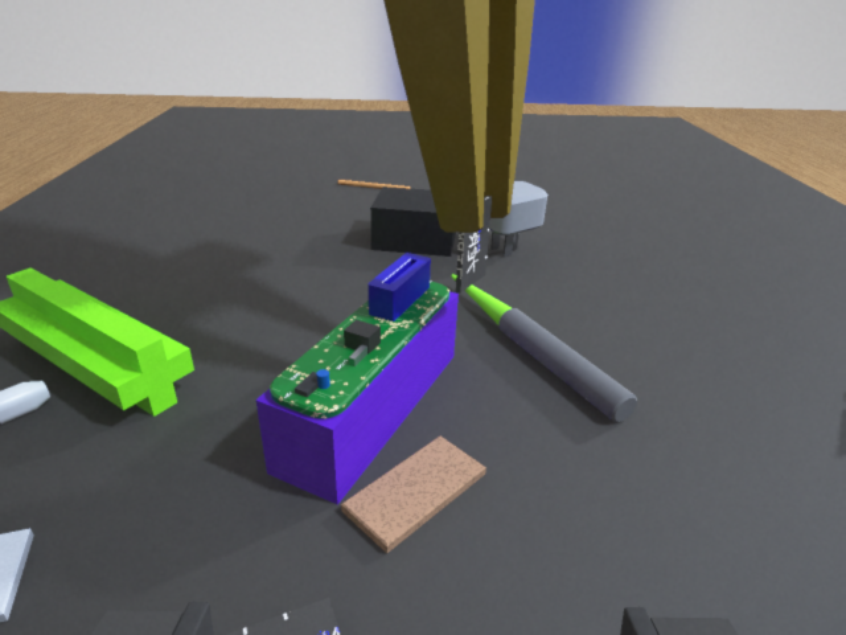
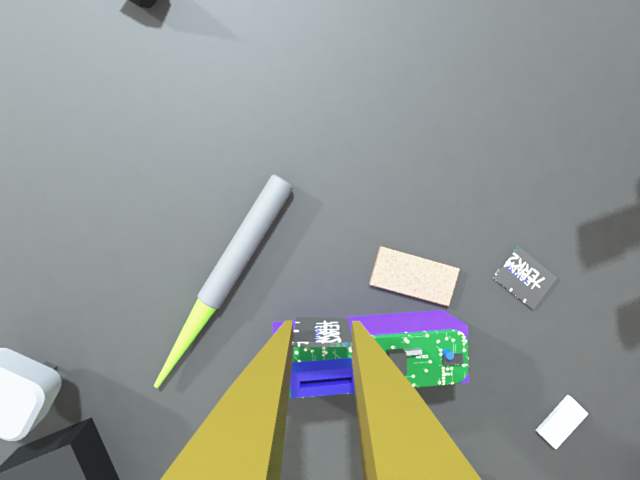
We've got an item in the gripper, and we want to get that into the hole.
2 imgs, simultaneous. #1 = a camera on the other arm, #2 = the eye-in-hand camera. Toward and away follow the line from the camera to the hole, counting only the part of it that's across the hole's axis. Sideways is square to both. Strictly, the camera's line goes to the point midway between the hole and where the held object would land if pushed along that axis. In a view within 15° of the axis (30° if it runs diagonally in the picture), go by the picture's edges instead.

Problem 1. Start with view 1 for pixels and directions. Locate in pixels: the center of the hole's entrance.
[400, 270]
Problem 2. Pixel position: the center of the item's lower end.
[471, 283]
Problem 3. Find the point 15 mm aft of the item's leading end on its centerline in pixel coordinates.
[473, 246]
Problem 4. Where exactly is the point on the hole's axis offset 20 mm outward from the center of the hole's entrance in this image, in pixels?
[401, 224]
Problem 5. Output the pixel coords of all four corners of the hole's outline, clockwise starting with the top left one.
[382, 282], [411, 258], [417, 260], [389, 283]
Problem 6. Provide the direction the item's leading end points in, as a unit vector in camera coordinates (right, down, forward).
[-0.03, 0.91, 0.41]
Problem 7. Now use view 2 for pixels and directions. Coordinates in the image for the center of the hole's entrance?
[326, 382]
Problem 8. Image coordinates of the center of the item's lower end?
[322, 319]
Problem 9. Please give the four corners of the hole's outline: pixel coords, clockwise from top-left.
[299, 381], [352, 377], [352, 383], [300, 388]
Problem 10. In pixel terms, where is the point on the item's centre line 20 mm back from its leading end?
[322, 334]
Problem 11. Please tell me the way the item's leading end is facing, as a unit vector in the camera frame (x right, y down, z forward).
[0.02, -0.12, 0.99]
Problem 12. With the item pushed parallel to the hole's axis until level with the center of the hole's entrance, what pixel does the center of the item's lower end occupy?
[322, 318]
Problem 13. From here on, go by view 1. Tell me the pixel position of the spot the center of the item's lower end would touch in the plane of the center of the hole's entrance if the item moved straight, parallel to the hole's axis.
[470, 287]
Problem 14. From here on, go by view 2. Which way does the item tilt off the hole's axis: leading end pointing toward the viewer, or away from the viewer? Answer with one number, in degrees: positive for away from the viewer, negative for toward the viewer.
-1
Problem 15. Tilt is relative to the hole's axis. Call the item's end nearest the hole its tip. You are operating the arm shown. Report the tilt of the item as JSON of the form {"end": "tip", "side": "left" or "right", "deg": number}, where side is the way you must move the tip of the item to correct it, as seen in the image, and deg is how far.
{"end": "tip", "side": "left", "deg": 8}
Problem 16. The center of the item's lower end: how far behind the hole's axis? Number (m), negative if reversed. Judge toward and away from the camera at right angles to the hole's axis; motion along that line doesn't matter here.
-0.0293
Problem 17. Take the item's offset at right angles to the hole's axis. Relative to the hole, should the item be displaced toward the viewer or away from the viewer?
Away from the viewer
